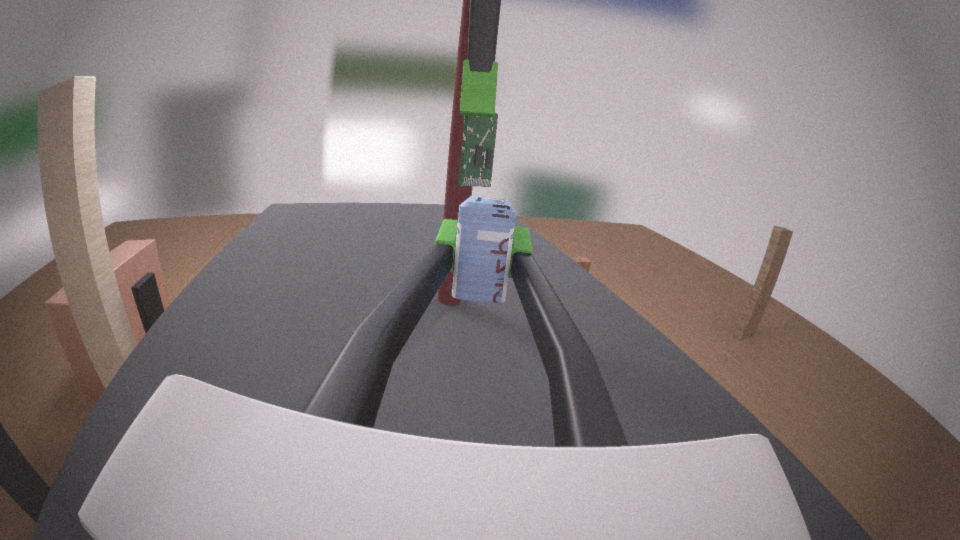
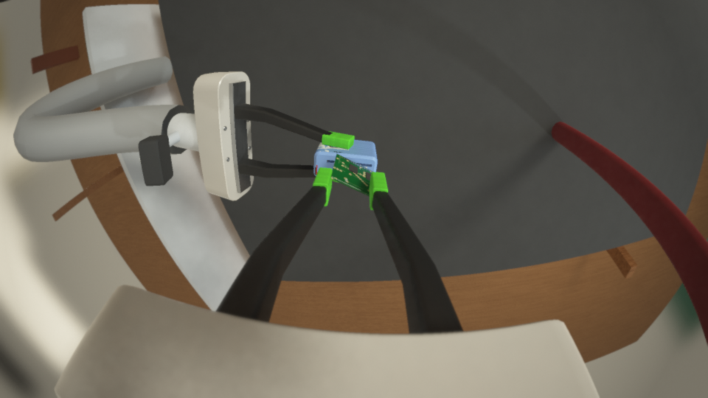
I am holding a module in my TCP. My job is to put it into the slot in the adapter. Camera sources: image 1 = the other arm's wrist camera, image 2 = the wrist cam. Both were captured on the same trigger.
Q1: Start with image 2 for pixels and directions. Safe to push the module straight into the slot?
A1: Not yet. Twist the module 22° counterclockwise, as seen from its back end. Move the module 6.4 mm left and 2.2 mm away from the camera. Then guide it straight in.

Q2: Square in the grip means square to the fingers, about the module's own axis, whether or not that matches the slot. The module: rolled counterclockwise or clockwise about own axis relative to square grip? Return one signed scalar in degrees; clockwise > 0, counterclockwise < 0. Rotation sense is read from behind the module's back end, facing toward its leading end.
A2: 23
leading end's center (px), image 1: [475, 186]
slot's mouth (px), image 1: [479, 199]
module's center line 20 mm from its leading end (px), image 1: [479, 147]
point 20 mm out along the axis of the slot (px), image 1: [483, 158]
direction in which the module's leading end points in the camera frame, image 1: [-0.10, 0.96, 0.26]
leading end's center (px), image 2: [357, 164]
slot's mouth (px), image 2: [349, 163]
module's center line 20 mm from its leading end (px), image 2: [356, 175]
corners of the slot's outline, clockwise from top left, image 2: [326, 159], [372, 164], [371, 167], [326, 162]
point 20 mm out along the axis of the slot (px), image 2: [348, 173]
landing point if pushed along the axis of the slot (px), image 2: [357, 161]
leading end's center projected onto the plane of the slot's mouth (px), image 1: [474, 197]
